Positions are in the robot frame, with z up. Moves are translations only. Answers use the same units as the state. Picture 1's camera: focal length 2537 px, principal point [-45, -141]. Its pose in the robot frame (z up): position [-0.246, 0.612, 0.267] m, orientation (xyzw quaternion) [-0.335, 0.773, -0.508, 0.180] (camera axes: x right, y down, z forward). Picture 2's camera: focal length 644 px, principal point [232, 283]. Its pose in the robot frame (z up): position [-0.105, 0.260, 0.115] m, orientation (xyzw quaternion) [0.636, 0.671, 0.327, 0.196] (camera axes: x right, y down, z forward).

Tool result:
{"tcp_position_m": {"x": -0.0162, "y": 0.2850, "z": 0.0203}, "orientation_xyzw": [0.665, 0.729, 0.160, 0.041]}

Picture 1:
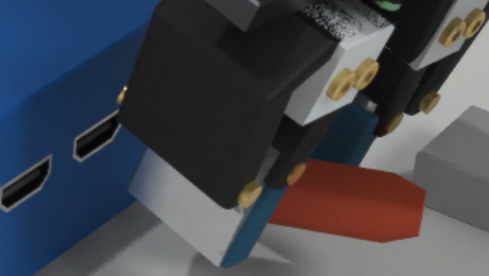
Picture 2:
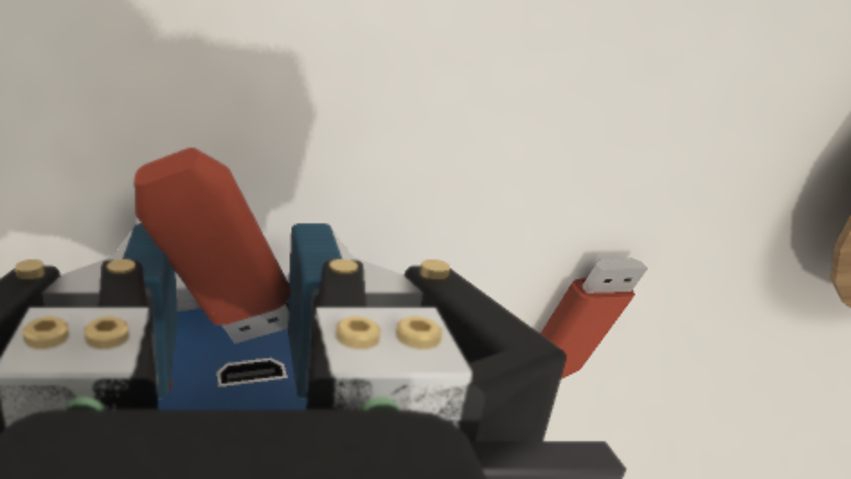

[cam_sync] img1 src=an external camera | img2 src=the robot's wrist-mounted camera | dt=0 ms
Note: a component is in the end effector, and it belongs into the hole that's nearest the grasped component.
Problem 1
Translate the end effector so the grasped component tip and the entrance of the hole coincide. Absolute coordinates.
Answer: {"x": -0.0001, "y": 0.2844, "z": 0.0194}
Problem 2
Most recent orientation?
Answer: [0.665, 0.729, 0.160, 0.041]
